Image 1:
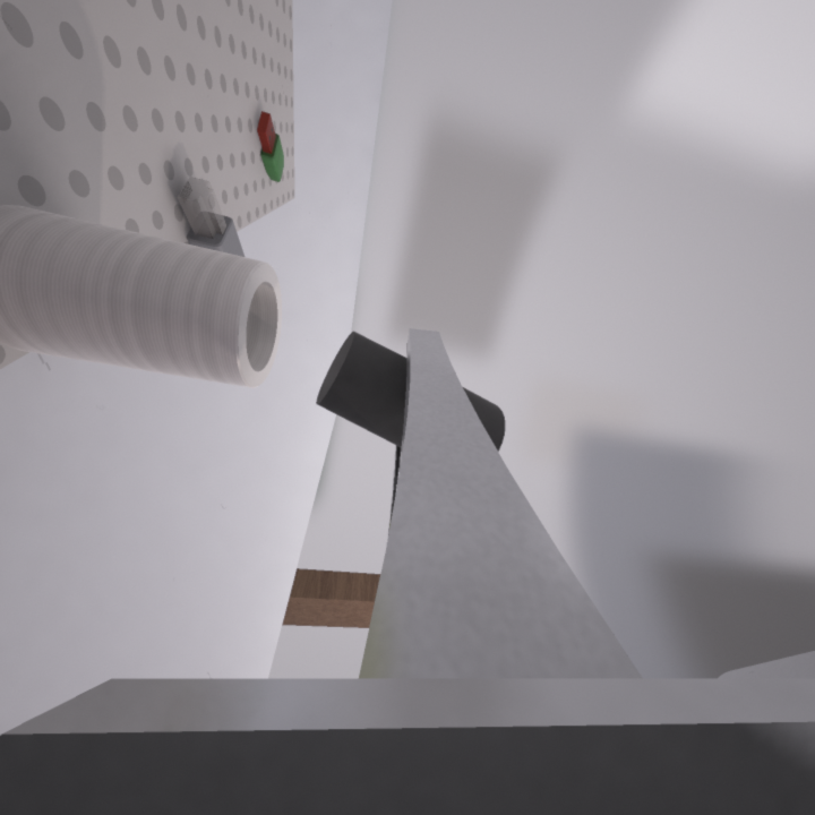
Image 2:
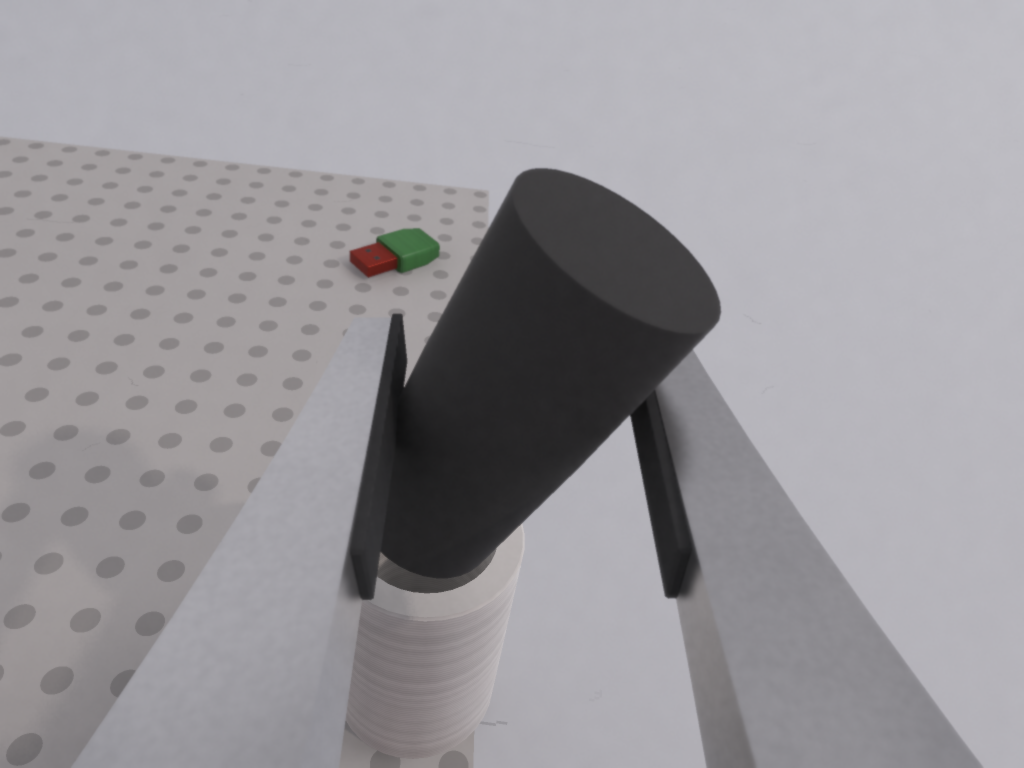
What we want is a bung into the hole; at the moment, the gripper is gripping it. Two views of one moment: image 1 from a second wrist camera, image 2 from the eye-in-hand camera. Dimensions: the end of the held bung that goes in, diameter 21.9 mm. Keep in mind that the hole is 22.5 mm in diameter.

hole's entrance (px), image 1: [263, 328]
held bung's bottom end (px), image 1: [334, 367]
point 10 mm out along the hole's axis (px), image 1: [304, 335]
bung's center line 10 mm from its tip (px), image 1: [371, 386]
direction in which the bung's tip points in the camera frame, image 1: [-0.82, -0.42, -0.39]
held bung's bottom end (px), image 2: [426, 511]
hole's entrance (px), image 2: [428, 531]
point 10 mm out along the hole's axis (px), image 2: [431, 490]
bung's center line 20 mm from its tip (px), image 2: [498, 412]
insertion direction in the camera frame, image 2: [-0.12, 0.75, 0.65]
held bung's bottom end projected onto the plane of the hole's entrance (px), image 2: [420, 595]
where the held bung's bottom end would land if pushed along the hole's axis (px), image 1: [245, 351]
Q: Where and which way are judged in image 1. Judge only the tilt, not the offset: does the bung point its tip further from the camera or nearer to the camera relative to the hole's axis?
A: nearer
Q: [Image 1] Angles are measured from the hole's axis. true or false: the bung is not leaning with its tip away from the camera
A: true
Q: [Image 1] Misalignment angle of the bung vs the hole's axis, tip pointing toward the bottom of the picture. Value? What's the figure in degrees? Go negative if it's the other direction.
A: -18
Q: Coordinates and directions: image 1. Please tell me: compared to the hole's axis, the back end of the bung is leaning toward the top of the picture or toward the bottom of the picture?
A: down
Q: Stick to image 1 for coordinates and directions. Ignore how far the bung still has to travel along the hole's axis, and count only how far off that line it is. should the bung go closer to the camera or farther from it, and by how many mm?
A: farther from the camera, 9.9 mm
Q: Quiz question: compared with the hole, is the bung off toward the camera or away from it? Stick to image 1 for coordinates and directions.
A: Toward it
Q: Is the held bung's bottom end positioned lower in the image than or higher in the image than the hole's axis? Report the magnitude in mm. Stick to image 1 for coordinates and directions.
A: 6.3 mm lower
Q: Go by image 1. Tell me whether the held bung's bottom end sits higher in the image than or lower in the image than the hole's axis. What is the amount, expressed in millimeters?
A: 6.3 mm lower
